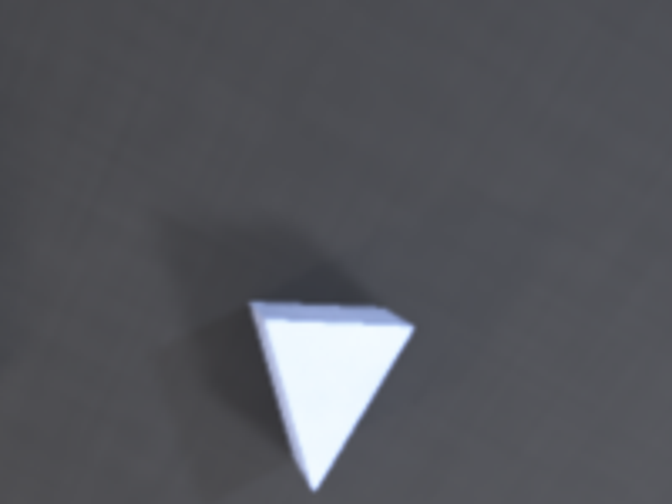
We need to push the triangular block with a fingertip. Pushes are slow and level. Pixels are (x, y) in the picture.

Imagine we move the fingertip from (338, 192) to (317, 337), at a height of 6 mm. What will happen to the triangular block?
It slides along with almost no turn.
